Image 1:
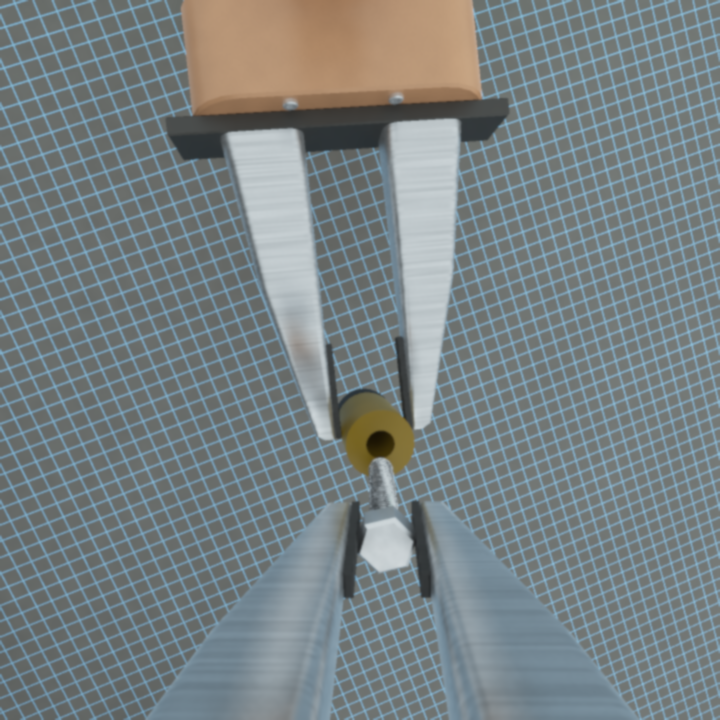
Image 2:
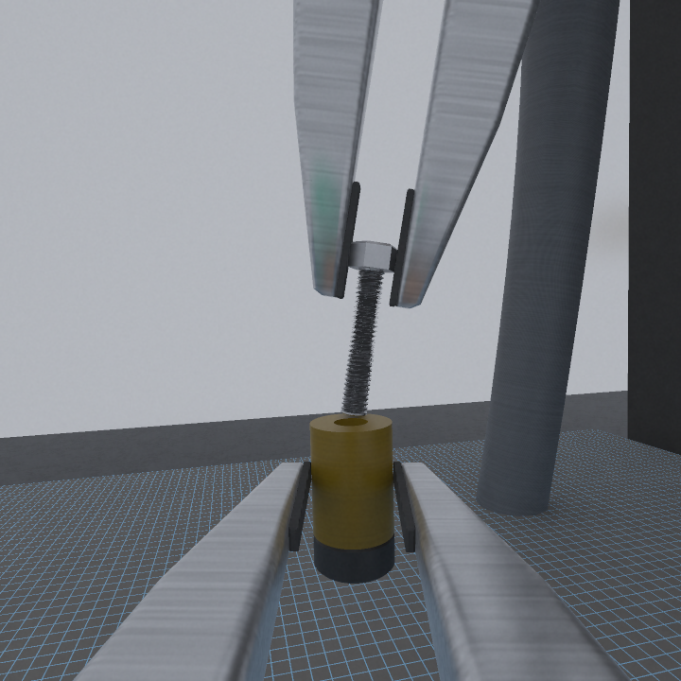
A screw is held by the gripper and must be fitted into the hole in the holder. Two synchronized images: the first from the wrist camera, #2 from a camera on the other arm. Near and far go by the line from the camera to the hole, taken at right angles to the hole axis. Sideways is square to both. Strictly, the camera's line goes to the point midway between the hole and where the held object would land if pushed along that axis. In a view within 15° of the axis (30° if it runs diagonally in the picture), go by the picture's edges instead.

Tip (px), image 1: (380, 469)
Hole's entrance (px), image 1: (380, 444)
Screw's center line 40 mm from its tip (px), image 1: (385, 527)
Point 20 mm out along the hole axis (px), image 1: (392, 464)
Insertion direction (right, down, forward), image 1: [-0.13, -0.12, 0.98]
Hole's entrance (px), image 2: (350, 421)
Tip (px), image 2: (353, 413)
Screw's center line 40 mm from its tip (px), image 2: (370, 277)
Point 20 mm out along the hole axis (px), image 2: (348, 349)
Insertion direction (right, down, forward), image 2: [0.03, 1.00, 0.06]
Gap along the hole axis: 0.6 mm
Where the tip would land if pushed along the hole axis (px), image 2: (353, 415)
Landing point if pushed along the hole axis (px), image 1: (380, 468)

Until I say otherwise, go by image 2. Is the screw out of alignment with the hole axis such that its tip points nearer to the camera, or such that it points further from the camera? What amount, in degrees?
Nearer, 1°

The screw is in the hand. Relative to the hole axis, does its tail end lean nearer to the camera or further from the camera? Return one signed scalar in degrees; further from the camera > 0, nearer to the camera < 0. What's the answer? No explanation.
1

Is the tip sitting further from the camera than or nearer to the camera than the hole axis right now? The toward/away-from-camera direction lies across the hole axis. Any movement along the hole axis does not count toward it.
Further

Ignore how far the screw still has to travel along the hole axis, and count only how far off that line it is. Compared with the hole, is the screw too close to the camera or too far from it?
Too far

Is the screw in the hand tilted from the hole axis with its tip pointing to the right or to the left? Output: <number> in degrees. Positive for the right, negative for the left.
-9

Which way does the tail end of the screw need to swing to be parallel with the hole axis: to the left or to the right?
Left
